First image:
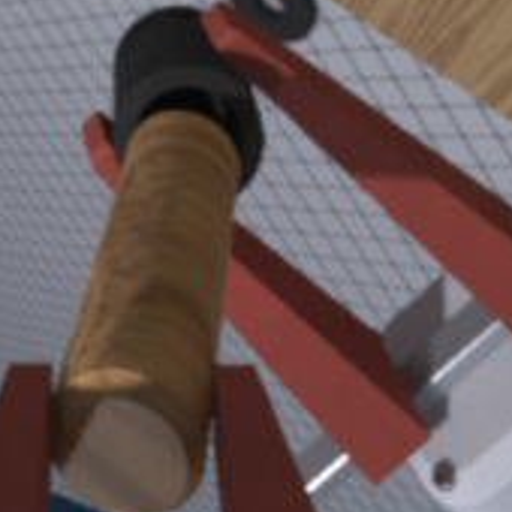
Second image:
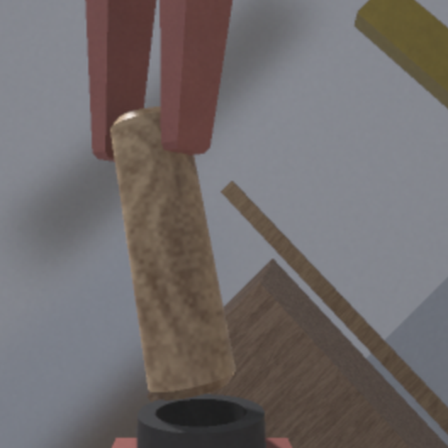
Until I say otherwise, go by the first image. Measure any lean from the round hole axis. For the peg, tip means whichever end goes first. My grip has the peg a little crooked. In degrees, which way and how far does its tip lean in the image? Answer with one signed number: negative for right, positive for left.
-11°
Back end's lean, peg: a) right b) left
b
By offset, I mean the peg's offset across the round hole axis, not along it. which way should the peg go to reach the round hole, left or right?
right
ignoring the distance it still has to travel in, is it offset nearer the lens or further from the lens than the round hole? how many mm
further from the lens, 1 mm
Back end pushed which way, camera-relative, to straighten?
Toward the camera.
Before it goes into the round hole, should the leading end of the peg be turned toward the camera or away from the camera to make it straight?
away
